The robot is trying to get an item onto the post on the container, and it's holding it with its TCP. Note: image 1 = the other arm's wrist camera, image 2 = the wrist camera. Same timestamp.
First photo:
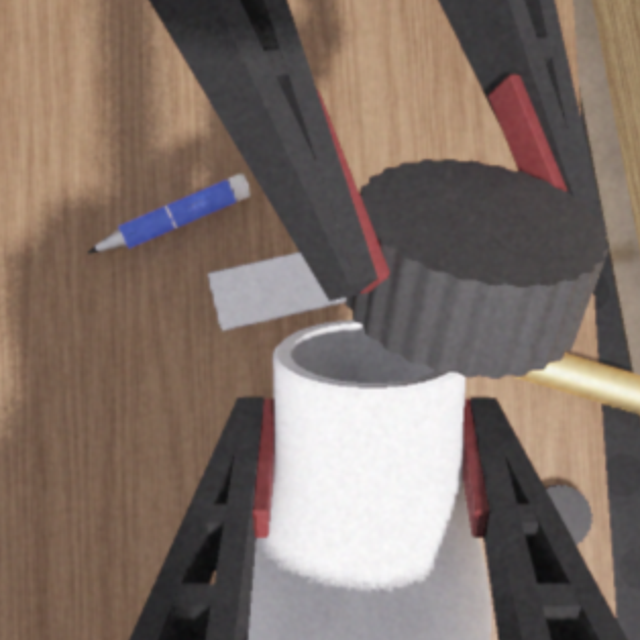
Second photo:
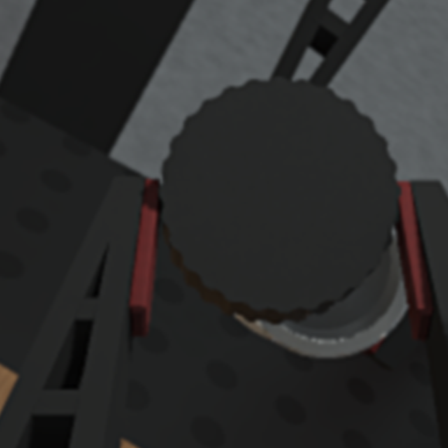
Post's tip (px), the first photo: (369, 351)
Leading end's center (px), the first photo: (460, 304)
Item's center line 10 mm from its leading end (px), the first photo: (477, 238)
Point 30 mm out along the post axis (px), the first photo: (373, 128)
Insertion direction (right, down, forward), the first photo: [0.00, 0.90, 0.44]
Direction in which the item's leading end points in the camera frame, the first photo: [-0.12, 0.75, 0.65]
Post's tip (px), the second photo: (327, 269)
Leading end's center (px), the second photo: (272, 213)
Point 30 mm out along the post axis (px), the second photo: (347, 298)
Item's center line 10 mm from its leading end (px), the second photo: (278, 196)
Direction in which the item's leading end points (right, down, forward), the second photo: [-0.07, 0.25, 0.97]
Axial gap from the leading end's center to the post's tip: 0.0076 m
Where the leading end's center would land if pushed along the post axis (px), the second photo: (271, 210)
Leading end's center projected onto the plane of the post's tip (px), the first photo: (457, 357)
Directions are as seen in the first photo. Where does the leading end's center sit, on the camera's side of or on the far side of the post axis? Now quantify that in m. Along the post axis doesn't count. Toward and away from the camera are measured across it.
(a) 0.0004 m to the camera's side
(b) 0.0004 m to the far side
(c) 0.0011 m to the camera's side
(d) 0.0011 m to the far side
c
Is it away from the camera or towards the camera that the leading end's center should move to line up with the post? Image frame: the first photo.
Away
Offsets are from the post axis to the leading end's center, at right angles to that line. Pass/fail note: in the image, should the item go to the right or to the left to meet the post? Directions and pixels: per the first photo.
To the left
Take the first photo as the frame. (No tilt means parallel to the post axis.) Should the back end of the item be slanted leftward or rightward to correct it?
It should be slanted leftward.
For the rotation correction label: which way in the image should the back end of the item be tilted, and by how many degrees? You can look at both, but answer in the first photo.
Left, 8°
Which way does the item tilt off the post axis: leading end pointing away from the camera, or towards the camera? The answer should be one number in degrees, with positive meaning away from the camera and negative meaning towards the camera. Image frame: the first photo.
+15
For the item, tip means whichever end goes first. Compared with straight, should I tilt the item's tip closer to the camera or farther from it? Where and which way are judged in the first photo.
Closer to the camera.
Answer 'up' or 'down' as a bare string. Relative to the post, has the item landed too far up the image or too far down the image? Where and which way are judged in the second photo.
up
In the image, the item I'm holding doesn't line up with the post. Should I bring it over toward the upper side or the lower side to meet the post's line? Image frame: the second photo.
lower
